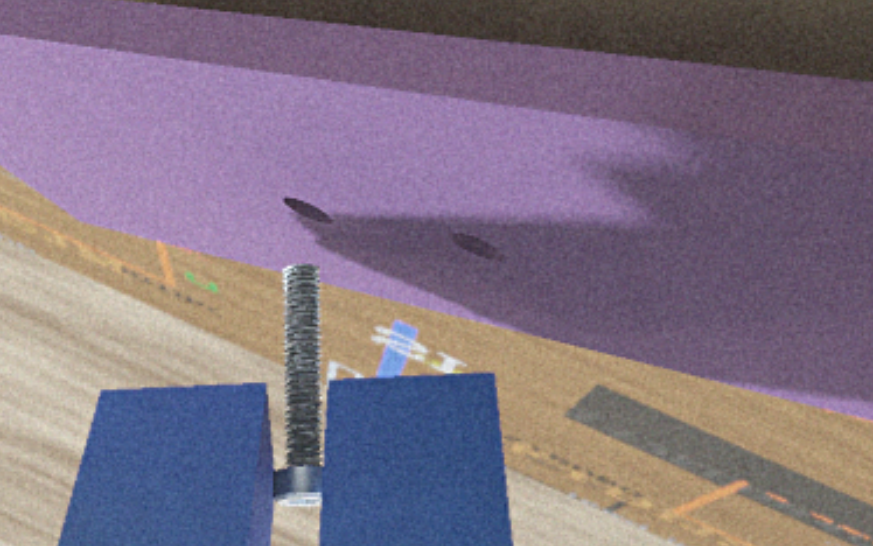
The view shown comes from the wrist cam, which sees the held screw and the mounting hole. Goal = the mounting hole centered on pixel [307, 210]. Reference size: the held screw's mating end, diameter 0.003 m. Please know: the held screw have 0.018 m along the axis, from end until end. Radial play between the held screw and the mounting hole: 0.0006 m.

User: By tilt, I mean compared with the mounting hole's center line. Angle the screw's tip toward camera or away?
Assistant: toward
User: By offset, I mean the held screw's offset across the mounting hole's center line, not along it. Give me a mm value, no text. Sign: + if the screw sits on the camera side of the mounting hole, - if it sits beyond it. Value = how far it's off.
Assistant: -8.0
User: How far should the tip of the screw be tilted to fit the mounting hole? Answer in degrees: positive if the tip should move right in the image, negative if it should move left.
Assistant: +25°
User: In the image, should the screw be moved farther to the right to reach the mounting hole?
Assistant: No
